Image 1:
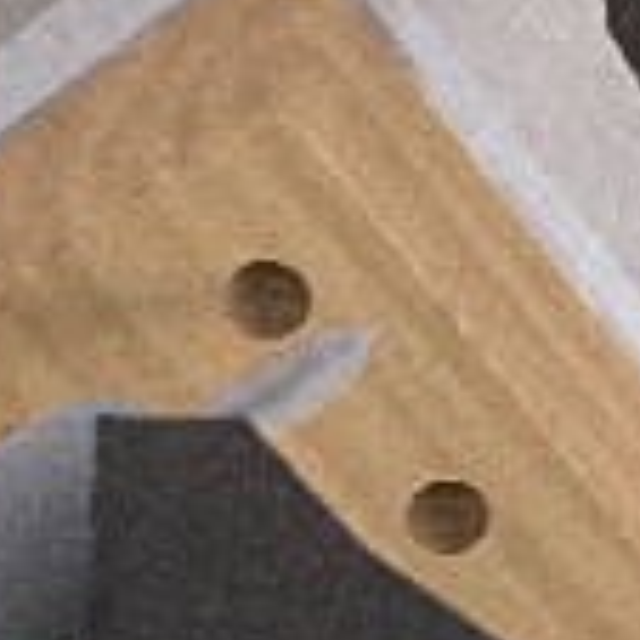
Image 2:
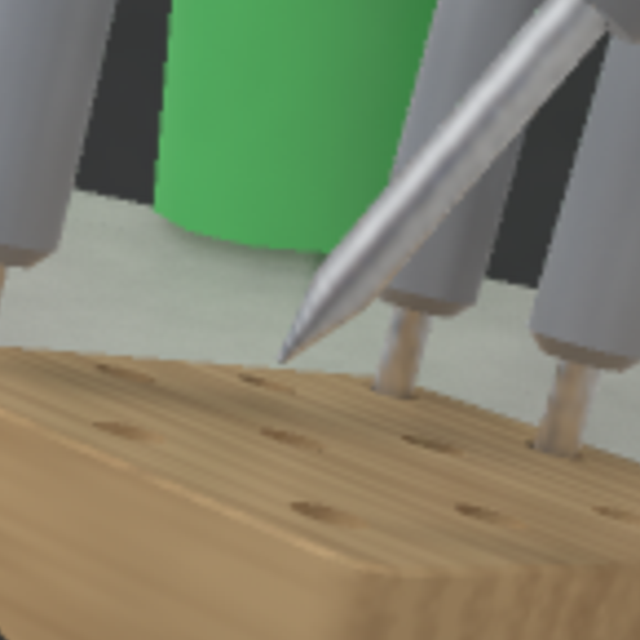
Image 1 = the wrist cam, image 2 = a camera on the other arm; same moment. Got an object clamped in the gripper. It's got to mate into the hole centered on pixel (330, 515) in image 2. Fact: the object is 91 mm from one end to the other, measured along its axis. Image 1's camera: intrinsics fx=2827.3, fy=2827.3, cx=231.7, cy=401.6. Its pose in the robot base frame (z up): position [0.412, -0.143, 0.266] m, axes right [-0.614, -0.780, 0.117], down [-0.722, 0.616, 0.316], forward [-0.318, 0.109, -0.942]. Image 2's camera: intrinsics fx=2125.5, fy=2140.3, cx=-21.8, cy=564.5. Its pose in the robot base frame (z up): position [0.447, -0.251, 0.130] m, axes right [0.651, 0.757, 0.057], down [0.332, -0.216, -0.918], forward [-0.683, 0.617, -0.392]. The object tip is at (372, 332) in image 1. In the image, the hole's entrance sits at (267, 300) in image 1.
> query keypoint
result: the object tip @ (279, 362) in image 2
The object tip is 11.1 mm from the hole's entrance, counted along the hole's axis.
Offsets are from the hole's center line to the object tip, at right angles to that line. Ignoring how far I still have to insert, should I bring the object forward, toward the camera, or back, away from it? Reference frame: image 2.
I should bring it back.

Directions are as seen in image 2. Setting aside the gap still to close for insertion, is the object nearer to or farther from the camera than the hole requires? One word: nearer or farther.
nearer

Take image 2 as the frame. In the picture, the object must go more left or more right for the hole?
More right

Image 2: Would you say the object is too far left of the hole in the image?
Yes
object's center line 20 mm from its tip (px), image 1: (233, 422)
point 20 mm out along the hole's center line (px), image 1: (254, 424)
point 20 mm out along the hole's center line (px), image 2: (399, 261)
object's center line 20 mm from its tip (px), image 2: (461, 148)
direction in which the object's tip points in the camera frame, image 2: [-0.62, 0.74, 0.26]
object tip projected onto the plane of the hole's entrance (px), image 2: (241, 504)
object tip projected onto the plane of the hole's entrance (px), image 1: (373, 268)

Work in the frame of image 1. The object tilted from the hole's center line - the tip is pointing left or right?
right

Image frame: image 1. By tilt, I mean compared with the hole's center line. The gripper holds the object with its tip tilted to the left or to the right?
The tip is tilted to the right.
